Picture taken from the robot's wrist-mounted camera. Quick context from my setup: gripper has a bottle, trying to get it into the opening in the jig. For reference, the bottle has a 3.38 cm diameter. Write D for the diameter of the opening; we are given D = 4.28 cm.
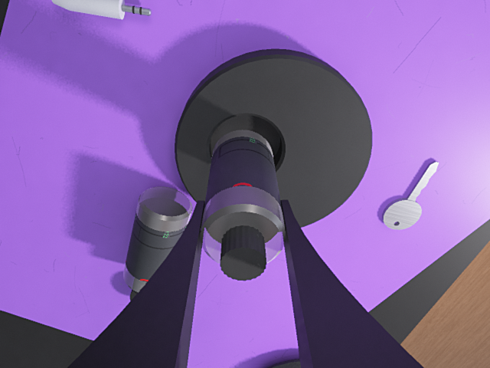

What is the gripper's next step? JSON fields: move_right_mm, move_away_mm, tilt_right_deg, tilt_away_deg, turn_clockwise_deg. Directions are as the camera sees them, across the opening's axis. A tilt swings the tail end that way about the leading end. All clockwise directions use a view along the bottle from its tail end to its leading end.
{"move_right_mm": 2.0, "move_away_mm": 0.2, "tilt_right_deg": 0, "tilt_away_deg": 0, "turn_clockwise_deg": 0}
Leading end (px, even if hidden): (242, 156)
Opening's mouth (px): (245, 151)
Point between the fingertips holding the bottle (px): (242, 207)
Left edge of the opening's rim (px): (209, 151)
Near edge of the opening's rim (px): (245, 116)
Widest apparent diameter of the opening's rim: 73 px
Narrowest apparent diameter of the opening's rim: 65 px
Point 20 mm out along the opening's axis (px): (246, 168)
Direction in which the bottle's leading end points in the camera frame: [-0.02, -0.54, 0.84]
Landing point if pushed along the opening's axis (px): (242, 150)
